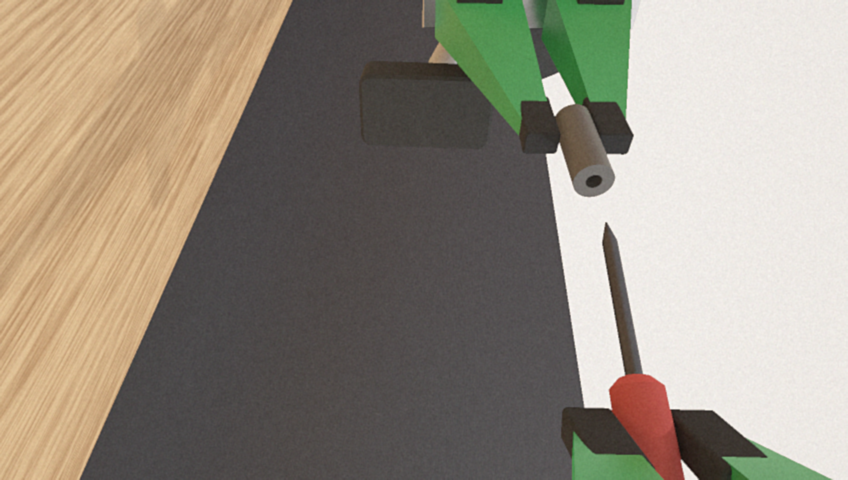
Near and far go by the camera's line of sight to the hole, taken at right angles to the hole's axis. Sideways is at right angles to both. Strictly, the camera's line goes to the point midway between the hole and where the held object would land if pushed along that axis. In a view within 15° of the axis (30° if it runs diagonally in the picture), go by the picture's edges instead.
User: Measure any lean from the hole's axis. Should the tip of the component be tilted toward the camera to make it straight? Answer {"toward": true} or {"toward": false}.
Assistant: {"toward": false}

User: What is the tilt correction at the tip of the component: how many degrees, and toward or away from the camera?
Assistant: 14° away from the camera

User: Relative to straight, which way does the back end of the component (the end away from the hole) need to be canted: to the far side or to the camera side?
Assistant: Camera side

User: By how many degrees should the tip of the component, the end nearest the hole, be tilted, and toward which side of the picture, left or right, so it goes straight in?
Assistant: 8° to the left

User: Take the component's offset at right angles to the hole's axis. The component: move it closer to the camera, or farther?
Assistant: Closer

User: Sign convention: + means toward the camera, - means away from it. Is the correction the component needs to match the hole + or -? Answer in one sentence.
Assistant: The correction is +.

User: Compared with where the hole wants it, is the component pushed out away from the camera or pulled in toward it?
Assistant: Pushed out
